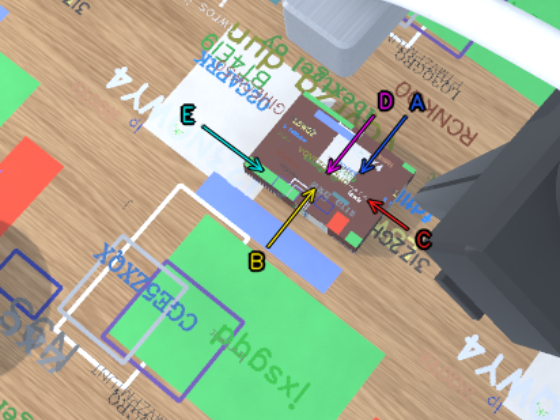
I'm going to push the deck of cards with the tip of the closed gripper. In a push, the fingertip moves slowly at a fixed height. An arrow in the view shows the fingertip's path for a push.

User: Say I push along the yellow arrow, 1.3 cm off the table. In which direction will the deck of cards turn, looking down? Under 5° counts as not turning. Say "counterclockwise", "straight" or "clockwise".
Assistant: straight

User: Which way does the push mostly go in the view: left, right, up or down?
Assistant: up

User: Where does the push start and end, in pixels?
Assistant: From (268, 246) to (314, 189)
